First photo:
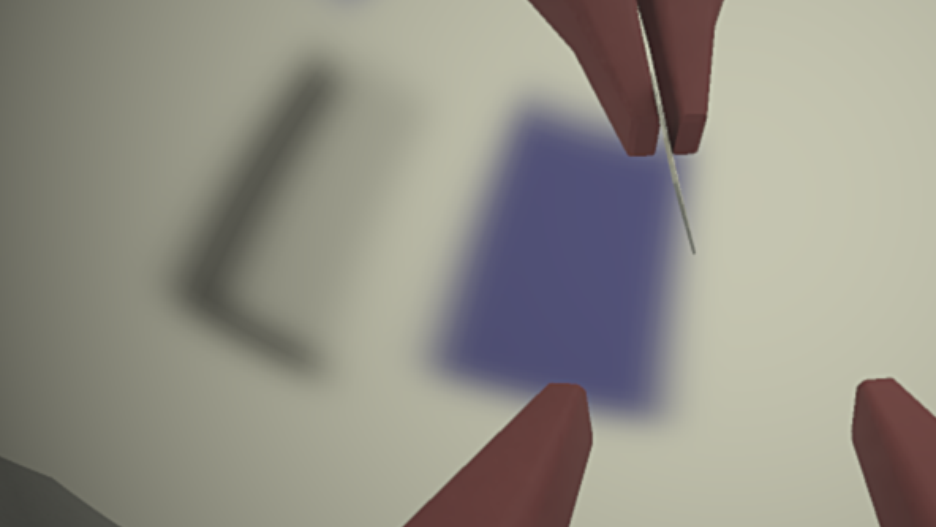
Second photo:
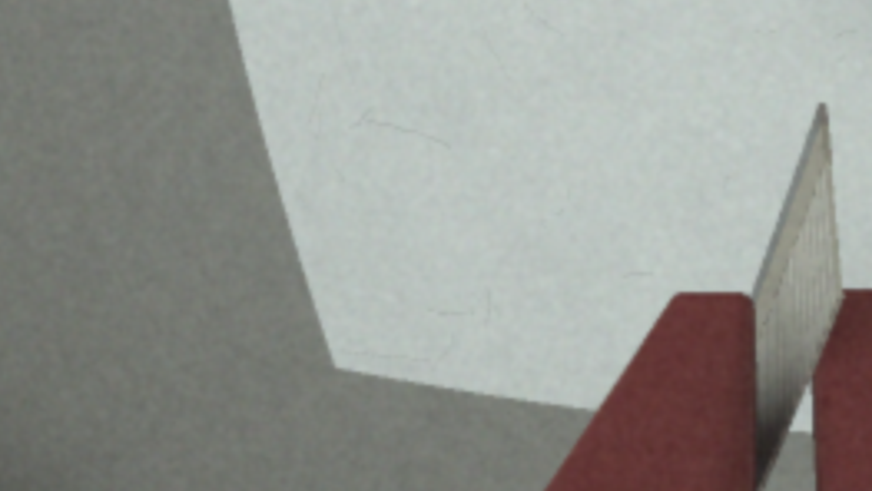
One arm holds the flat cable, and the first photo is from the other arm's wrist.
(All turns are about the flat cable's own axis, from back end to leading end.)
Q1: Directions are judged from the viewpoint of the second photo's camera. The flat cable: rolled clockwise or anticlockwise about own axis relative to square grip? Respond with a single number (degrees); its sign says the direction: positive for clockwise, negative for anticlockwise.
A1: 17.8

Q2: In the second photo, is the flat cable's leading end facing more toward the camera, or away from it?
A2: away

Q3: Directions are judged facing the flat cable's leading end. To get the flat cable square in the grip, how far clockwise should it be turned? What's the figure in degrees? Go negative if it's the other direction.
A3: 17.8

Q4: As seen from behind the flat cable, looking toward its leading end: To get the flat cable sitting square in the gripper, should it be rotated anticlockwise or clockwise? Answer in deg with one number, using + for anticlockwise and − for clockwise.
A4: 17.8

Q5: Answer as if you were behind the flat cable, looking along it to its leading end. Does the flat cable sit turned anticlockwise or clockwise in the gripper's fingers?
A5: clockwise

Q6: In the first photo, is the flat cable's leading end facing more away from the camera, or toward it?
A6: toward
